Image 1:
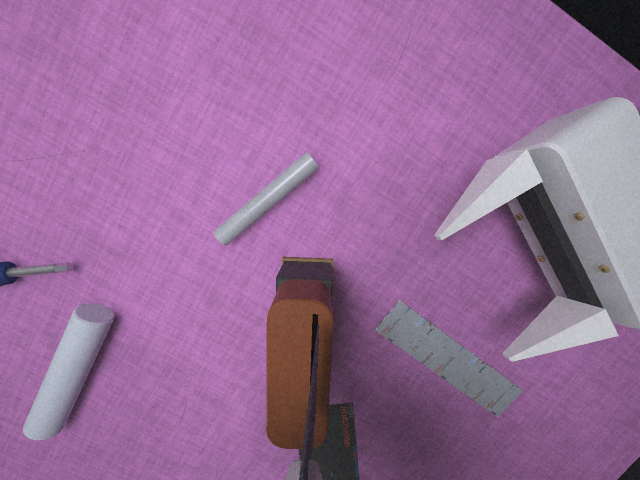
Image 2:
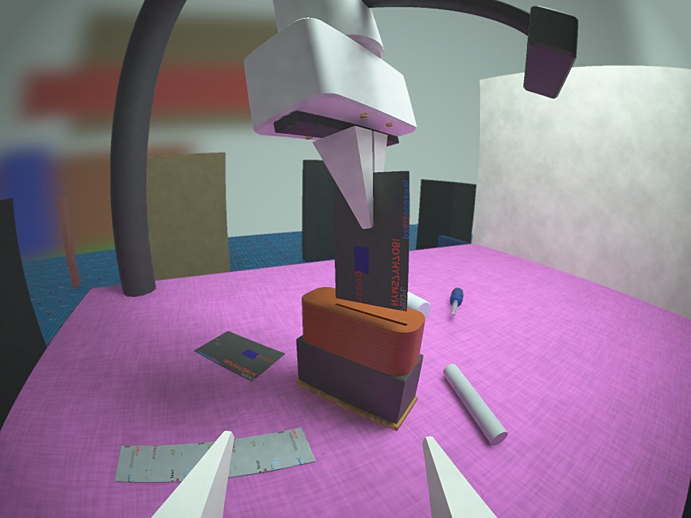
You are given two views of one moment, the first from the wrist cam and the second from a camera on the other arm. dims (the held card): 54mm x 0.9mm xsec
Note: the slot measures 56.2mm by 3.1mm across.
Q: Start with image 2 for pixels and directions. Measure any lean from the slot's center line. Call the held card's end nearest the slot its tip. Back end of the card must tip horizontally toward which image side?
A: Right
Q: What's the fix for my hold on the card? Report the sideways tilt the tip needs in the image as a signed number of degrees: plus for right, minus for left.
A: -3°
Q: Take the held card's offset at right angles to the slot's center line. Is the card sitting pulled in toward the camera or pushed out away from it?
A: Pulled in toward the camera, 2.0 mm.
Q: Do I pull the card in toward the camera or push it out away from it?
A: Push it out away from the camera, 2.0 mm.
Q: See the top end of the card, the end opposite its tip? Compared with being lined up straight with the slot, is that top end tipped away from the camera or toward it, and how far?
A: Away from the camera, 5 degrees.
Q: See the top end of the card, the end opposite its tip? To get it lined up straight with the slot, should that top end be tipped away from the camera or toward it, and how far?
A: Toward the camera, 5 degrees.
